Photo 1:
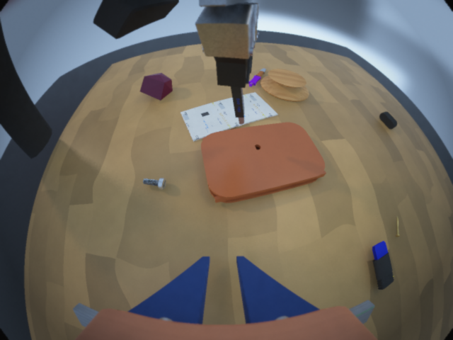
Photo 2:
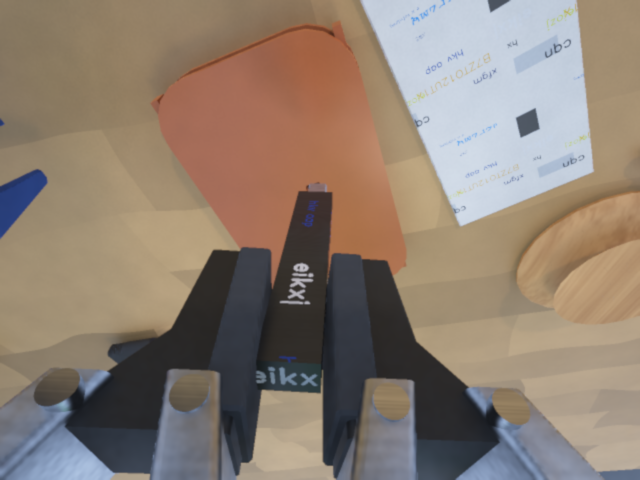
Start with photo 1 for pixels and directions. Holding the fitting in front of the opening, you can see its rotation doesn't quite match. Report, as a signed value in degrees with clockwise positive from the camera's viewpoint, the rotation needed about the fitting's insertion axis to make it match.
-20 degrees
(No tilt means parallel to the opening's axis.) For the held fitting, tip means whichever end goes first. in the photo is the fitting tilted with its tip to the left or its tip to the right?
right
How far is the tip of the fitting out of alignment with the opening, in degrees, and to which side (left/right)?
8 degrees, right
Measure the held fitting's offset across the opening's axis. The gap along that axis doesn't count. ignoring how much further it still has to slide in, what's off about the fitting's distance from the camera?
it's too far
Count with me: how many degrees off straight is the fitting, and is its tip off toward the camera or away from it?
4 degrees, away from the camera.
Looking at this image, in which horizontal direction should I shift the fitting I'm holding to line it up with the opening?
To the right.
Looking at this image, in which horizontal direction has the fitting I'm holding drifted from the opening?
To the left.
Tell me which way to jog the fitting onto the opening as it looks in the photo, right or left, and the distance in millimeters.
Right, 18.8 millimeters
